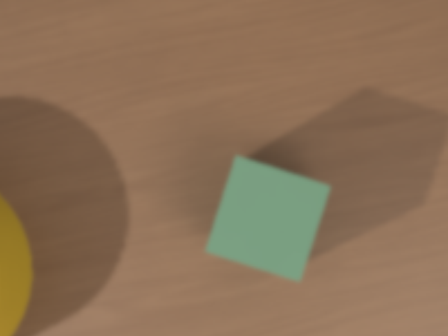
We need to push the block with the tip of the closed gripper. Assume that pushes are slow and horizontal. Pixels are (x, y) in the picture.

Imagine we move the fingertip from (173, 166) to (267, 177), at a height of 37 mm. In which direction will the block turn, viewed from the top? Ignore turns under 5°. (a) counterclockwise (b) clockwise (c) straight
b
